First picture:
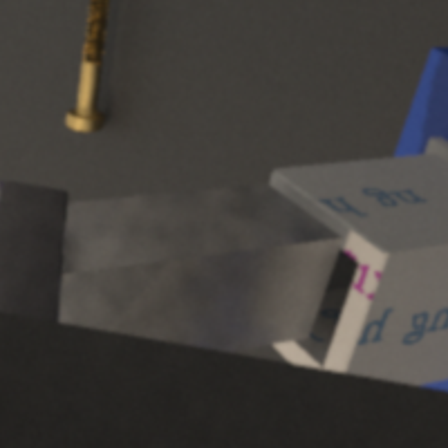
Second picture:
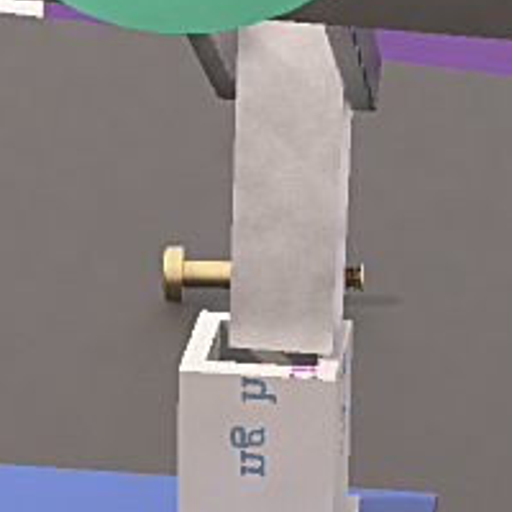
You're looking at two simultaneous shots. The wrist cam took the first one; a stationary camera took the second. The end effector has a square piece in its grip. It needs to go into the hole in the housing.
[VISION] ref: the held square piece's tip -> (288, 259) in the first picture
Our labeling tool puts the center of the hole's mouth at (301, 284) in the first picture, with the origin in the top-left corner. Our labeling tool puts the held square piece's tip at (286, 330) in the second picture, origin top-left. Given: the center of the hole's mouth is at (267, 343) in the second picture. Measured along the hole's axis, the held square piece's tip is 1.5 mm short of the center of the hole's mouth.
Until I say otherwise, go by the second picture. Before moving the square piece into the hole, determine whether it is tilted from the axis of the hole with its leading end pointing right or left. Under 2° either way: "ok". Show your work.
Leading end at (286, 330)
50 mm back along its center line: (296, 56)
If it were straight, that would be at (291, 54)
The difference has a component of 4.8 px right
At about 5.98 px/mm, that's 4.8 / 5.98 = 0.8 mm
Its rear end leans asin(0.8 / 50) = 1° that way, so its leading end points left
Answer: ok
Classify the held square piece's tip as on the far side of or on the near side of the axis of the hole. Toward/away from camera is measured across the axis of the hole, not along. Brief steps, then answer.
The second picture: leading end at (286, 330), hole at (267, 343)
The first picture: leading end at (288, 259), hole at (301, 284)
Let g be the gap along the axis, d the offset away from the second picture's camera, and s the offset to the right in the second picture
s ≈ 3.3 mm
In the second picture it looks 2.3 mm out along the axis: 0.93 g + 0.38 d = 2.3
In the first picture it looks -4.0 mm across the axis (down is positive): -0.51 d - 0.86 s = -4.0
Solving: g = 1.5 mm, d = 2.3 mm
Answer: far side
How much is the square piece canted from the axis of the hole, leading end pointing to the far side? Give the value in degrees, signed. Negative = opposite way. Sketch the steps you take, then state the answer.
Leading end at (286, 330)
50 mm back along its center line: (296, 56)
If it were straight, that would be at (291, 54)
The difference has a component of 1.9 px to the near side
At about 1.82 px/mm, that's 1.9 / 1.82 = 1.0 mm
Its rear end leans asin(1.0 / 50) = 1° that way, so its leading end points to the far side
Answer: 1
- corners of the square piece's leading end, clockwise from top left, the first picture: (268, 183), (343, 238), (308, 338), (240, 278)
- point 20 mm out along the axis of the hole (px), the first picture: (194, 300)
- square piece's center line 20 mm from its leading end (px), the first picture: (182, 274)
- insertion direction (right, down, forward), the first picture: [0.92, -0.12, 0.38]
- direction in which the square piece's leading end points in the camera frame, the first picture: [0.91, -0.12, 0.41]
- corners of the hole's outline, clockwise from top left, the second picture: (219, 319), (327, 326), (315, 367), (204, 360)
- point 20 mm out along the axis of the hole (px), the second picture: (268, 234)
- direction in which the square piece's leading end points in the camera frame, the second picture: [-0.01, 0.92, 0.39]
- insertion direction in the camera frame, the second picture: [0.00, 0.93, 0.37]
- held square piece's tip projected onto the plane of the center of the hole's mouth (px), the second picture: (286, 338)
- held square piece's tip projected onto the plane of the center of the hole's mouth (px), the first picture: (295, 258)
